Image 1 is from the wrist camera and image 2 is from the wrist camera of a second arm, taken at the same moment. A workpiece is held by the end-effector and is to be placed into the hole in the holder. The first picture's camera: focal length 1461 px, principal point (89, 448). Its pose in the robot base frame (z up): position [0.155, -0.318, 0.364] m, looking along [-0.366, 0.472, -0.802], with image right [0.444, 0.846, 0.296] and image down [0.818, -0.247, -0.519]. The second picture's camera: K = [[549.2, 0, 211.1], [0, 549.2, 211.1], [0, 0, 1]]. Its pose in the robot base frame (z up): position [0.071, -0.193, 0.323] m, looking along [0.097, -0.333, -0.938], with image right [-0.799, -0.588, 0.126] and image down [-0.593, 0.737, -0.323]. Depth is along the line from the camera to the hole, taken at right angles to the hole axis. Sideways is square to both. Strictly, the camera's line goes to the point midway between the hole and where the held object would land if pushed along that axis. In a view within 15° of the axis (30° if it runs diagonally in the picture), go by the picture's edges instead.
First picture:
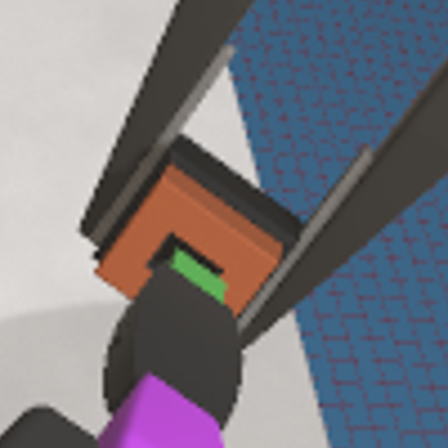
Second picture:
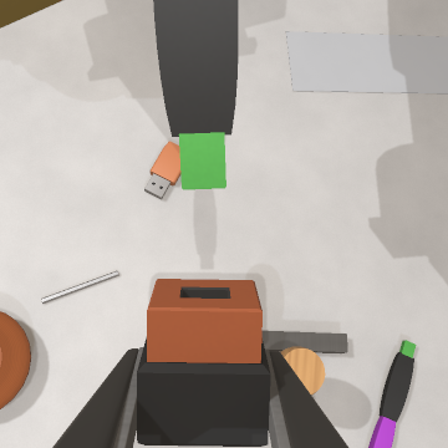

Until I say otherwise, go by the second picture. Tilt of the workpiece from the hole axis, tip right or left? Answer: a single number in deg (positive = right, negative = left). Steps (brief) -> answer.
Tip at (204, 187)
20 mm back along its center line: (198, 56)
If it were straight, that would be at (206, 56)
The difference has a component of 7.9 px left
At about 6.62 px/mm, that's 7.9 / 6.62 = 1.2 mm
Its back end leans asin(1.2 / 20) = 3° that way, so its tip points right
Answer: 3
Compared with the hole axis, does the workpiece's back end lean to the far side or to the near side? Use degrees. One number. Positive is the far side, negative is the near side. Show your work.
Tip at (204, 187)
20 mm back along its center line: (198, 56)
If it were straight, that would be at (206, 56)
The difference has a component of 0.3 px to the near side
At about 0.61 px/mm, that's 0.3 / 0.61 = 0.5 mm
Its back end leans asin(0.5 / 20) = 1° that way, so its tip points to the far side
Answer: -1
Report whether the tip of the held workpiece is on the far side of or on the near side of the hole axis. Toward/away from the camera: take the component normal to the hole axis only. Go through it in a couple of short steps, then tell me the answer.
The second picture: tip at (204, 187), hole at (205, 292)
The first picture: tip at (191, 279), hole at (184, 268)
Let g be the gap along the axis, d the offset away from the second picture's camera, and s the offset to the right in the second picture
s ≈ -0.5 mm
In the second picture it looks 16.6 mm out along the axis: 0.94 g + 0.33 d = 16.6
In the first picture it looks 0.7 mm out along the axis: 0.27 g + 0.95 d - 0.17 s = 0.7
Solving: g = 19.4 mm, d = -4.9 mm
Answer: near side
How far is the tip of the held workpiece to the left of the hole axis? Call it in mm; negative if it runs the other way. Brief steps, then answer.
Tip at (204, 187), hole at (205, 292)
Gap along the axis ≈ 19.2 mm
Pushed straight in, it lands at (202, 302)
Its miss has a component of 2.7 px left
Scale that way ≈ 5.91 px/mm
Offset = 2.7 / 5.91 = 0.5 mm
Answer: 0.5
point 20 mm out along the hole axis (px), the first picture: (163, 310)
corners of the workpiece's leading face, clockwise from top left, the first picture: (177, 247), (226, 282), (204, 310), (156, 275)
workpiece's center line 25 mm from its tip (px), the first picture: (178, 346)
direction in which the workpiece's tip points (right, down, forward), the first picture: [0.12, -0.38, 0.92]
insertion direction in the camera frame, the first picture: [0.18, -0.36, 0.92]
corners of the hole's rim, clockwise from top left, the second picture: (183, 287), (227, 288), (228, 298), (181, 297)
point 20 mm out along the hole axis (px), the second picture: (207, 178)
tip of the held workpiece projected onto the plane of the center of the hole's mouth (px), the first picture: (208, 240)
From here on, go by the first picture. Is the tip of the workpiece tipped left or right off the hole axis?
left
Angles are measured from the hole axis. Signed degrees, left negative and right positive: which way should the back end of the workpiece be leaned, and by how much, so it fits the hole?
-4°
